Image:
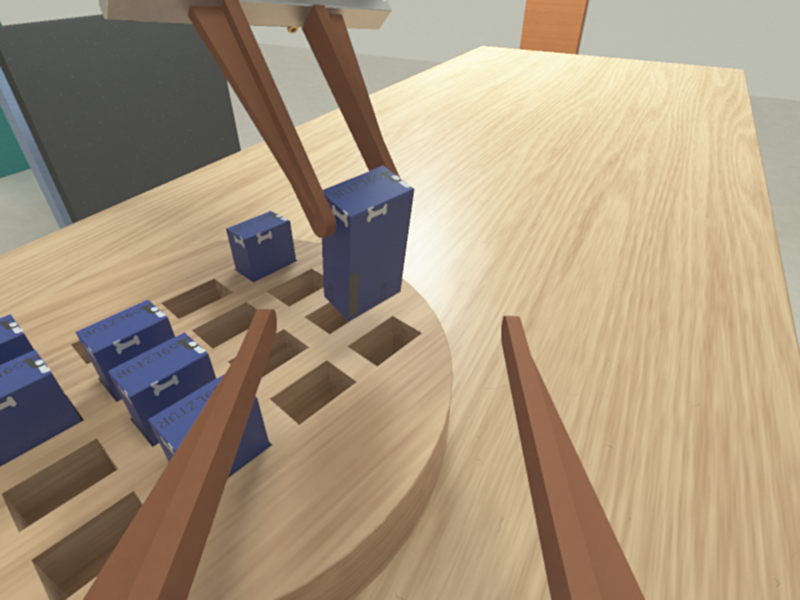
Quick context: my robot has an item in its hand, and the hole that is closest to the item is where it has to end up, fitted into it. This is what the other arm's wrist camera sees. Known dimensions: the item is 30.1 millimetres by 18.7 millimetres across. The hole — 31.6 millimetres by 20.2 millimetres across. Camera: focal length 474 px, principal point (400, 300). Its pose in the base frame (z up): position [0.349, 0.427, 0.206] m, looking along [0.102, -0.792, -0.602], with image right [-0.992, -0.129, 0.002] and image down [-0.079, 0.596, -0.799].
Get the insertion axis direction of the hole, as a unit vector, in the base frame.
[0.00, 0.00, -1.00]

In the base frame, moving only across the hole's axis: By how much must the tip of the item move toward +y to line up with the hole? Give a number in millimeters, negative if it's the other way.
+2

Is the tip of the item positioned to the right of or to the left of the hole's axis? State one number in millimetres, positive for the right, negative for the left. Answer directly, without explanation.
-10

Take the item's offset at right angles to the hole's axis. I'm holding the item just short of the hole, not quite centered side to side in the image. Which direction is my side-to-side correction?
Rightward.

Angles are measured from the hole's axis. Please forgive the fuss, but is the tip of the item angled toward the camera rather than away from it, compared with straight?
No

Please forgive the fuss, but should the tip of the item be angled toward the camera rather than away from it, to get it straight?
Yes

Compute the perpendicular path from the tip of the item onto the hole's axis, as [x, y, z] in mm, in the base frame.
[-10.5, 2.4, 0.0]

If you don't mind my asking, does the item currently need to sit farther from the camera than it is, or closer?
closer

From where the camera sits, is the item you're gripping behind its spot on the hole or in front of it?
Behind

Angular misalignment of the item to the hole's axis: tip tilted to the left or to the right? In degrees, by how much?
4° left

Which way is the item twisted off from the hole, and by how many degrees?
Clockwise, 6°

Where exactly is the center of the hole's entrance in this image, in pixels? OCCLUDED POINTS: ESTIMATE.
(385, 339)

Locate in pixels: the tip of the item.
(362, 294)

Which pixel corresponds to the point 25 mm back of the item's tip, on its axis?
(364, 254)

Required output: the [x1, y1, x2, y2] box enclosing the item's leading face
[323, 269, 400, 322]

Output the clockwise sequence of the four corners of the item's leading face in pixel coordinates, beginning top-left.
(323, 296), (375, 269), (400, 292), (348, 322)

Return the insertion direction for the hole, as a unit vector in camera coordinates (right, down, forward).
[0.00, 0.80, 0.60]

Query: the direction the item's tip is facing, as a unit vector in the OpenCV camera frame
[-0.09, 0.67, 0.74]

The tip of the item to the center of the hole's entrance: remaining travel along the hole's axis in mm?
24 mm

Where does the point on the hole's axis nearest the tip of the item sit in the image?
(384, 299)

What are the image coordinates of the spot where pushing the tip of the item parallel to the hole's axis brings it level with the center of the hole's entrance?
(365, 334)
